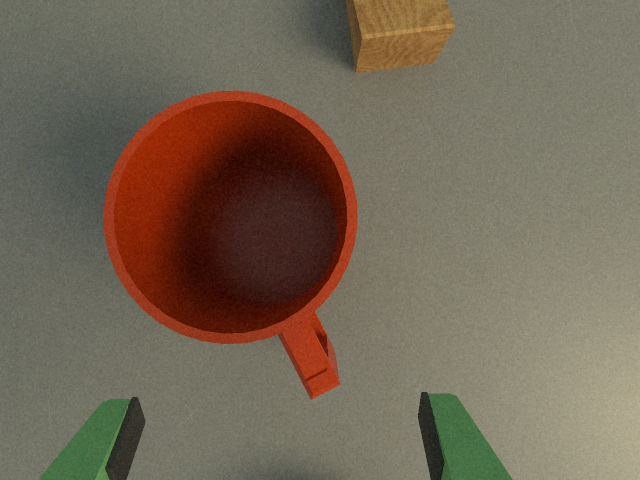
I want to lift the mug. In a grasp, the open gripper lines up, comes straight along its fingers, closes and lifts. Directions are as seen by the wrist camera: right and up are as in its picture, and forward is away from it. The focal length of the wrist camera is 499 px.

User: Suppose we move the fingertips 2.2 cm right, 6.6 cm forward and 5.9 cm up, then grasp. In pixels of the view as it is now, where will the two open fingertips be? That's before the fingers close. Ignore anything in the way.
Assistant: [263, 191] and [442, 188]

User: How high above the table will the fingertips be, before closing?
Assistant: 8.6 cm

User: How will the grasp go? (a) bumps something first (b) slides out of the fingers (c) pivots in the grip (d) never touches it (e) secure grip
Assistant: e

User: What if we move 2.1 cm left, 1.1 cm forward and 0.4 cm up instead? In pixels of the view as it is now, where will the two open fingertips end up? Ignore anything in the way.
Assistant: [76, 378] and [329, 374]

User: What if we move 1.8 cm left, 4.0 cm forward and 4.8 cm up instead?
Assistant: [131, 217] and [339, 214]

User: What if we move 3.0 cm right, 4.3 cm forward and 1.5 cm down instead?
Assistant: [279, 409] and [483, 406]

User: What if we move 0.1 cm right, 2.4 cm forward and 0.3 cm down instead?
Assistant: [175, 392] and [405, 387]

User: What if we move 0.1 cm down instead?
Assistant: [141, 414] and [417, 409]

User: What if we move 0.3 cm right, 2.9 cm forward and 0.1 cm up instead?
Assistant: [185, 373] and [409, 369]
